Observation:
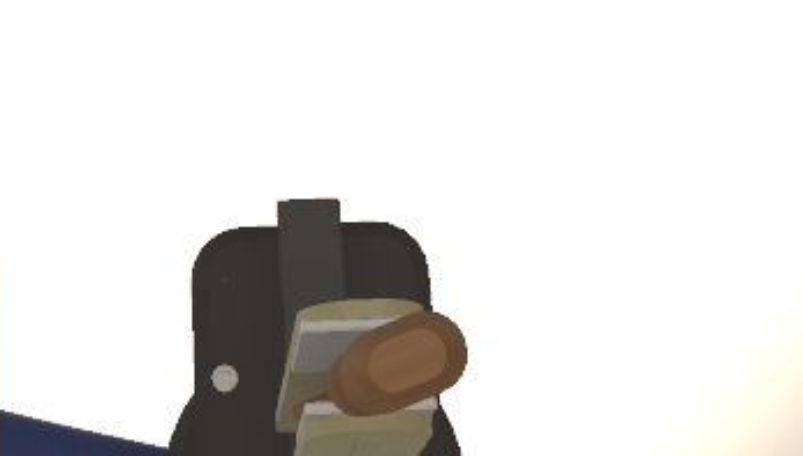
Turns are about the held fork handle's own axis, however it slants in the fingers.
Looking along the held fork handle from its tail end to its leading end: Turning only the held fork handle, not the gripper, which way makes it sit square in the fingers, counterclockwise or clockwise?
counterclockwise
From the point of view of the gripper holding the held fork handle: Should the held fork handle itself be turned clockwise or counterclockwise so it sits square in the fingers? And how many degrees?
counterclockwise, 18.7°
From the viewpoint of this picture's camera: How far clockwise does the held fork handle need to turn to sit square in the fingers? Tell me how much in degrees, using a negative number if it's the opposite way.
18.7
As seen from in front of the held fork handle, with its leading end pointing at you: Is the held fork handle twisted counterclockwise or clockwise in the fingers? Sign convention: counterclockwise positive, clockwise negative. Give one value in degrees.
18.7
